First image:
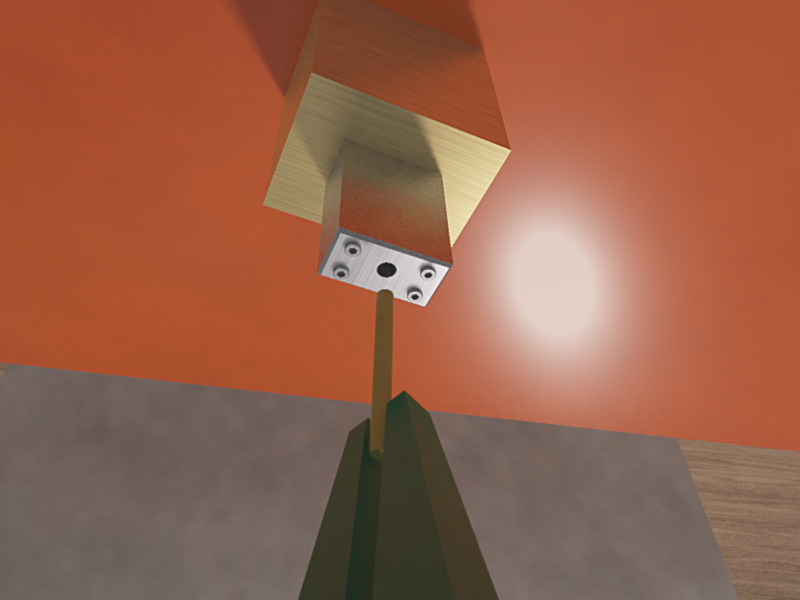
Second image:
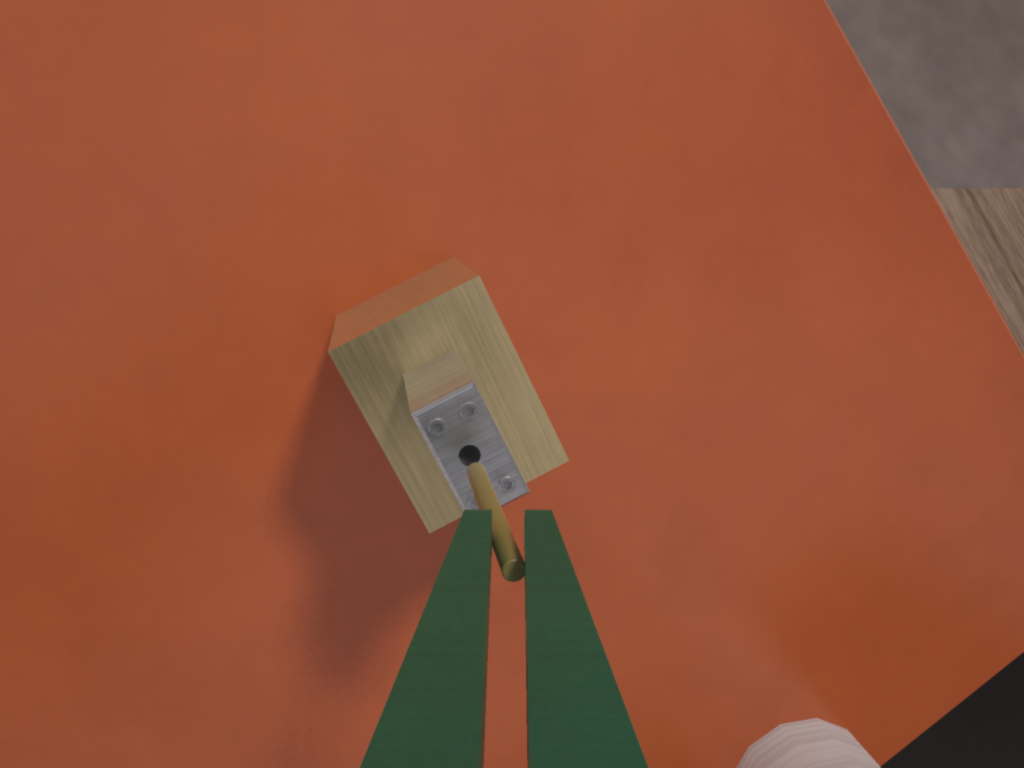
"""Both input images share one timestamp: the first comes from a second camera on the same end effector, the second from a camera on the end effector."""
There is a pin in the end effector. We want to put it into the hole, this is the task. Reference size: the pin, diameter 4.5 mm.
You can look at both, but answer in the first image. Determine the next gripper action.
It's lined up and straight, so slide it straight in.
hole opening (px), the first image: (386, 270)
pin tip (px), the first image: (385, 294)
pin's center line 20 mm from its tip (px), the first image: (383, 351)
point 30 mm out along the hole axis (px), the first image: (387, 353)
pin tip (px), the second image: (475, 471)
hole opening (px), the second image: (469, 455)
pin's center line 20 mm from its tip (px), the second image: (488, 505)
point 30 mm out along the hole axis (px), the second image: (487, 500)
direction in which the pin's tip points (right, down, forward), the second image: [-0.19, -0.25, 0.95]
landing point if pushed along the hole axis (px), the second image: (470, 457)
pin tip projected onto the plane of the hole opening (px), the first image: (384, 269)
